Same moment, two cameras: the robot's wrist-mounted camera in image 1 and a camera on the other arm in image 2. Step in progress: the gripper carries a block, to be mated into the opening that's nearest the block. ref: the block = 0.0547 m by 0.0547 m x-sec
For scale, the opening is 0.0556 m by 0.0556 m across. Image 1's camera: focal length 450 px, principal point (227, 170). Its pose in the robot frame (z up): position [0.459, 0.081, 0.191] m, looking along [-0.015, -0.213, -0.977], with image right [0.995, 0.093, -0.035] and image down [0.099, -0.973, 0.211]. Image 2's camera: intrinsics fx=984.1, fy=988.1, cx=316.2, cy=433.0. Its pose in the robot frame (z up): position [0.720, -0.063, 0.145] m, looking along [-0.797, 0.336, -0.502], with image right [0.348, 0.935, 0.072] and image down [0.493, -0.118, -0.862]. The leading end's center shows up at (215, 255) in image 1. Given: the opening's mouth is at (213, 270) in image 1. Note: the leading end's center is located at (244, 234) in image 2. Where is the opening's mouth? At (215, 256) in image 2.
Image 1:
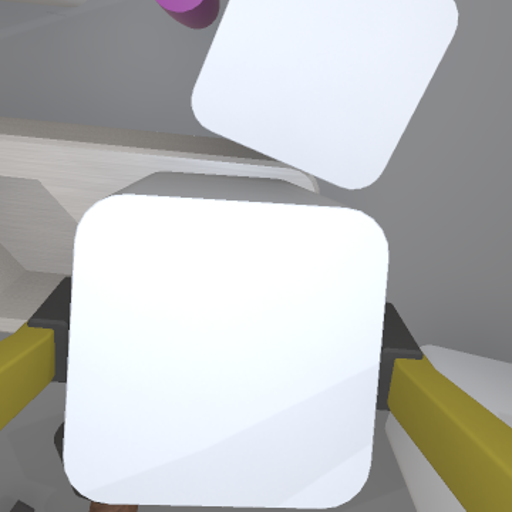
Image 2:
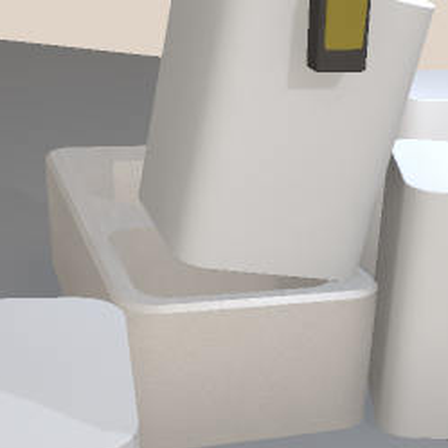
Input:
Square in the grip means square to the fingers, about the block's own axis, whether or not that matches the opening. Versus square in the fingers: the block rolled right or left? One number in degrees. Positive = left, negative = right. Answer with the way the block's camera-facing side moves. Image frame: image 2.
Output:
0
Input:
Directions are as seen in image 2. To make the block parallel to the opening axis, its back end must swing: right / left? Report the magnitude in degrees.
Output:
Left, 10°
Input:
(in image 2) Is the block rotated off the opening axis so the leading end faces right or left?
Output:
Left
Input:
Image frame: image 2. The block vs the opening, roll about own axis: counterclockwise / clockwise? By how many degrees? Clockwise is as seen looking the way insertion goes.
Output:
Counterclockwise, 1°
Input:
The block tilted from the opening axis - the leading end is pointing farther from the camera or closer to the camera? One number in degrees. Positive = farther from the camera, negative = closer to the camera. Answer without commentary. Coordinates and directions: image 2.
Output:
1
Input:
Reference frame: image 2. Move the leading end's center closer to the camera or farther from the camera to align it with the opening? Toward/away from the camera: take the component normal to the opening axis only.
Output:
Closer
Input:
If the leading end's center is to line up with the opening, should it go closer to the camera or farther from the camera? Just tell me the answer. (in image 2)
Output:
Closer
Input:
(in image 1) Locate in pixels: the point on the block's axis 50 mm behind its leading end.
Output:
(221, 308)
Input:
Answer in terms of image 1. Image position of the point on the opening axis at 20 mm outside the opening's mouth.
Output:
(209, 298)
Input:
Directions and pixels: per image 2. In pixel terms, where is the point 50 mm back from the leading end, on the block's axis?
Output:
(285, 58)
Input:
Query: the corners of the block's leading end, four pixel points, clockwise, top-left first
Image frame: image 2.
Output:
(132, 188), (297, 208), (364, 283), (178, 266)
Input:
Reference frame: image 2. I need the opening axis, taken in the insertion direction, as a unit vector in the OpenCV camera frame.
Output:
[-0.07, 0.86, 0.50]
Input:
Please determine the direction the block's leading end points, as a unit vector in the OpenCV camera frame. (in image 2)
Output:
[-0.25, 0.83, 0.50]
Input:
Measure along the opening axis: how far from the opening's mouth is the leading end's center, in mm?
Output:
6.2 mm
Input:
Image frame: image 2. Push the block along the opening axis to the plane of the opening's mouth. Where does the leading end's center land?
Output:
(244, 255)
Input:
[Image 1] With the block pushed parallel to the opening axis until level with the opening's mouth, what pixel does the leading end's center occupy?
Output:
(216, 248)
